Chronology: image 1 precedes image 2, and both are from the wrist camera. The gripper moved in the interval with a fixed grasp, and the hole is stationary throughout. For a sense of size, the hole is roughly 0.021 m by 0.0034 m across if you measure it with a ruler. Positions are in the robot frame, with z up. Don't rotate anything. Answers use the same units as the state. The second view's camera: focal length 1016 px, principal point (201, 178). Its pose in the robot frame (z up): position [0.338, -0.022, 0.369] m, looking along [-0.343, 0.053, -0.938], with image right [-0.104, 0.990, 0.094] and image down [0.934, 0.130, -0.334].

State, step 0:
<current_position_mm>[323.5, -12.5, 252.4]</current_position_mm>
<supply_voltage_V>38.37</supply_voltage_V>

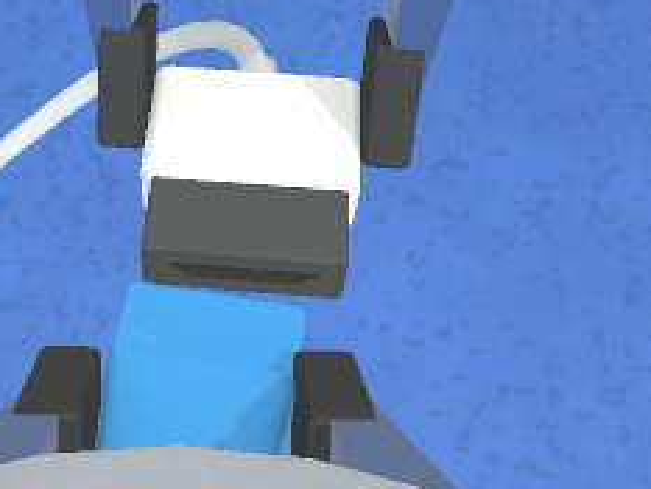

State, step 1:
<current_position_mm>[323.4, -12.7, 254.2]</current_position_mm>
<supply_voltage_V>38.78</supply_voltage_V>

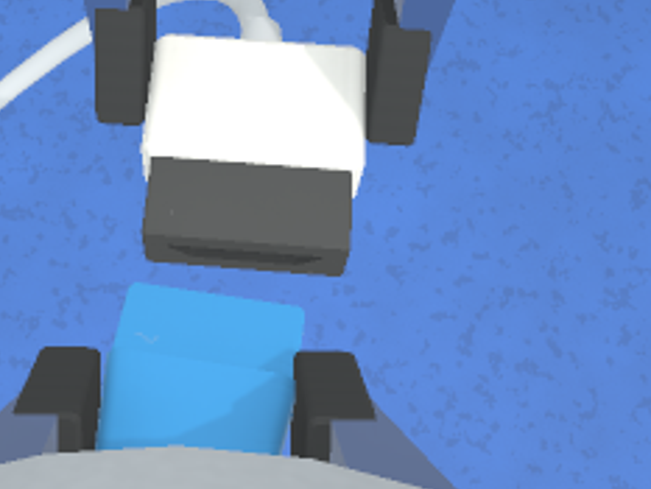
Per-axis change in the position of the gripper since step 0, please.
[-0.1, -0.2, 1.8]
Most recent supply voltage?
38.78 V
